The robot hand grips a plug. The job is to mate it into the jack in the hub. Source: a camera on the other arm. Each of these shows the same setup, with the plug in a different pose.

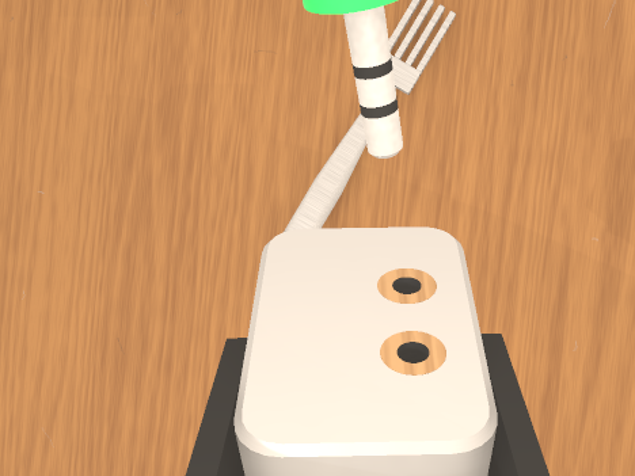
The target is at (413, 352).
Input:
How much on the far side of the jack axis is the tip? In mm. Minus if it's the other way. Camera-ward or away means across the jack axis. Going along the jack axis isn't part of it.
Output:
-0.2
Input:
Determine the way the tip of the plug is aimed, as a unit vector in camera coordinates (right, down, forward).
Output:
[0.16, 0.68, 0.71]
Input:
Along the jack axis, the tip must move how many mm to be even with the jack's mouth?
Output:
26.3 mm

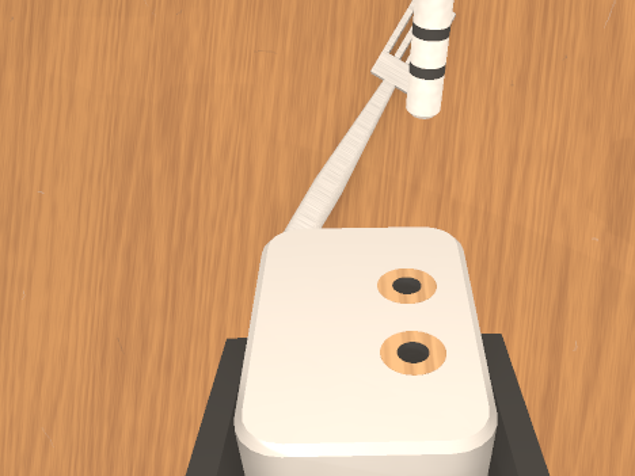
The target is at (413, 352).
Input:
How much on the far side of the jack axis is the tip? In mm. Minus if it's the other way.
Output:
5.3
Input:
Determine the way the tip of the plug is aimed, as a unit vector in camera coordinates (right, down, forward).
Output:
[-0.05, 0.62, 0.78]
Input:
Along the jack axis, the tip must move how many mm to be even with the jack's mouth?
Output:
28.0 mm

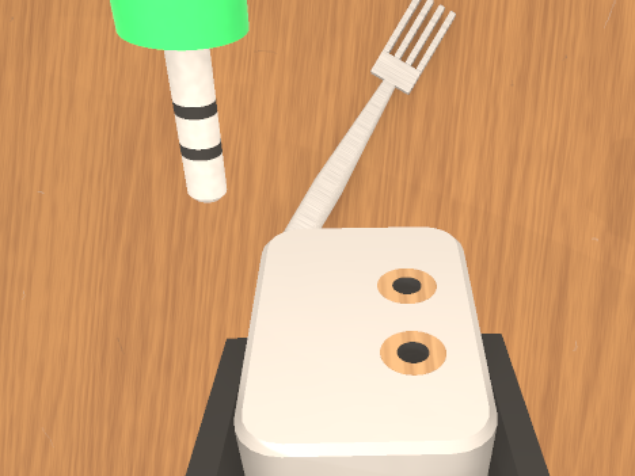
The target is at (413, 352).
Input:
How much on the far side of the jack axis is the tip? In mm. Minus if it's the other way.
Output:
-5.6
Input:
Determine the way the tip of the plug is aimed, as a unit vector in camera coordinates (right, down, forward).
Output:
[-0.05, 0.69, 0.72]
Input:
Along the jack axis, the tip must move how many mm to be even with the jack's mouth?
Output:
25.8 mm
